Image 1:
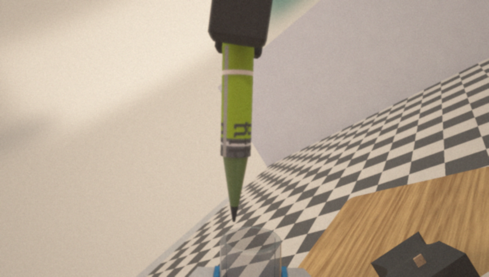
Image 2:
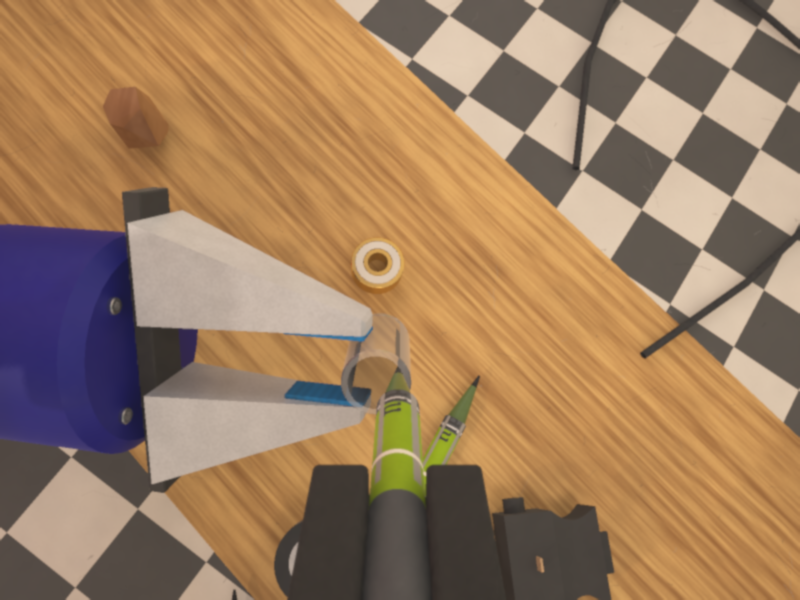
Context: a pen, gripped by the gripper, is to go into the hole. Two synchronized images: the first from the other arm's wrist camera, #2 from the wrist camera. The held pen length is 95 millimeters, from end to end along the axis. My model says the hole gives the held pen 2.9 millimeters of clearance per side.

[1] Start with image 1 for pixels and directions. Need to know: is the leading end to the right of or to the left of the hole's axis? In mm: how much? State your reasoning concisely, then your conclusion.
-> Leading end at [233, 221], hole at [250, 238]
Gap along the axis ≈ 3.2 mm
Pushed straight in, it lands at [233, 230]
Its miss has a component of 16.7 px left
Scale that way ≈ 3.05 px/mm
Offset = 16.7 / 3.05 = 5.5 mm
Answer: 5.5 mm left

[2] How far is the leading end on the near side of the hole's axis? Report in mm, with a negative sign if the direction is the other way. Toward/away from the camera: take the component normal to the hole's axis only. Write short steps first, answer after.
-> Image 1: leading end at [233, 221], hole at [250, 238]
Image 2: leading end at [398, 368], hole at [376, 383]
Let g be the gap along the axis, d the offset away from image 1's camera, and s the offset to the right in image 1
s ≈ -5.5 mm
In image 1 it looks 5.4 mm out along the axis: 0.9 g + 0.43 d + 0.01 s = 5.4
In image 2 it looks 5.5 mm across the axis (right is positive): 1.0 d + 0.1 s = 5.5
Solving: g = 3.2 mm, d = 6.0 mm
Answer: -6.0

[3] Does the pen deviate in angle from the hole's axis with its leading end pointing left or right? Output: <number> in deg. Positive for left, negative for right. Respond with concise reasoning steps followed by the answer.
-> Leading end at [233, 221]
50 mm back along its center line: [237, 69]
If it were straight, that would be at [233, 69]
The difference has a component of 4.3 px right
At about 3.15 px/mm, that's 4.3 / 3.15 = 1.4 mm
Its rear end leans asin(1.4 / 50) = 2° that way, so its leading end points left
Answer: 2
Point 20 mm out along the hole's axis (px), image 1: [250, 176]
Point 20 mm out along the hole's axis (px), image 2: [372, 416]
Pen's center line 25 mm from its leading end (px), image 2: [397, 413]
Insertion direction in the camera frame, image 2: [0.00, -0.28, 0.96]
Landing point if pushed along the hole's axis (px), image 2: [398, 364]

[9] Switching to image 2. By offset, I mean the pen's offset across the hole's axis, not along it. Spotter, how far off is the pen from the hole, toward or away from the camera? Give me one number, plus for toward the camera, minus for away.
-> +5.8 mm

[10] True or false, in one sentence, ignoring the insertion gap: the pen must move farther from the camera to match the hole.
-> True, it must move farther from the camera.
